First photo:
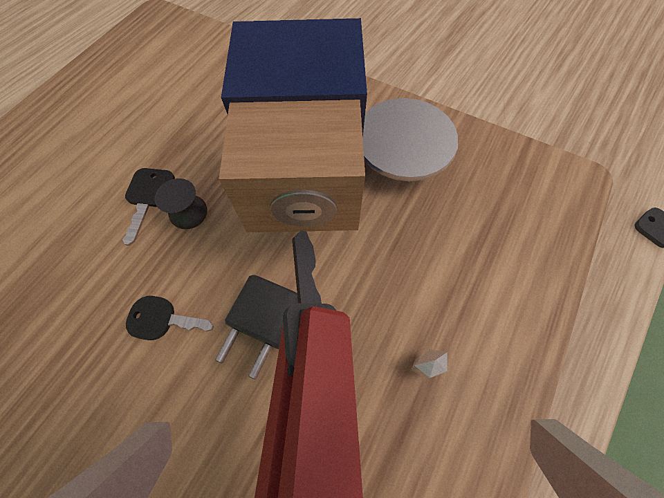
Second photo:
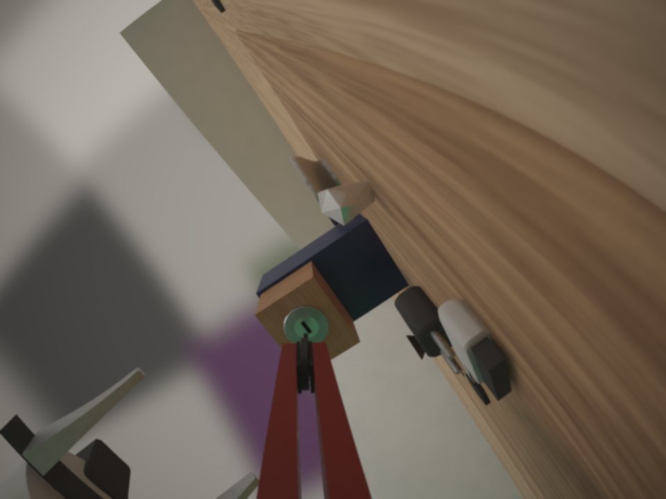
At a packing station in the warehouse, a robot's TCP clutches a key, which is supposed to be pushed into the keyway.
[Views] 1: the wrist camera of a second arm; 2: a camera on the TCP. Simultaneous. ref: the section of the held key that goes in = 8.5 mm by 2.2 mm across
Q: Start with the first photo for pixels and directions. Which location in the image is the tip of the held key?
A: (302, 232)
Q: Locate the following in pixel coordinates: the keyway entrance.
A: (303, 211)
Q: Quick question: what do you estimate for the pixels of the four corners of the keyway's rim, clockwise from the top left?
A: (292, 210), (314, 209), (314, 213), (293, 213)
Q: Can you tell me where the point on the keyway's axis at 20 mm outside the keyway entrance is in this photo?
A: (302, 257)
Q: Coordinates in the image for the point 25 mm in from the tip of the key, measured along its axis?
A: (309, 294)
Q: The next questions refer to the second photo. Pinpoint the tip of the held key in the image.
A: (306, 335)
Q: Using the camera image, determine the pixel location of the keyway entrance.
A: (306, 327)
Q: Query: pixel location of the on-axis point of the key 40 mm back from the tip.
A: (305, 364)
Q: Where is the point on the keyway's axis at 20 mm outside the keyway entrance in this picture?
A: (307, 342)
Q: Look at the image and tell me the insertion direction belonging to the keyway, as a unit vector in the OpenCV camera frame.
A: [-0.07, -0.18, 0.98]
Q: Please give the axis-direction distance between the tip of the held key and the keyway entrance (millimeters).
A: 9.5 mm
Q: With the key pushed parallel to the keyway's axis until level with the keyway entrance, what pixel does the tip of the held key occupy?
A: (305, 328)
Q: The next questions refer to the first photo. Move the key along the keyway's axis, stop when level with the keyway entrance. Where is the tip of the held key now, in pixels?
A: (302, 211)
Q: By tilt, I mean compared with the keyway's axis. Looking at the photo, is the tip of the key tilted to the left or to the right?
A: To the left.
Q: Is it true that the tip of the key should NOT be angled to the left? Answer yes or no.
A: yes
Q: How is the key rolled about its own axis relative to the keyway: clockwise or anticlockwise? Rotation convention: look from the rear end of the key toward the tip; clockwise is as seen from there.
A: Clockwise
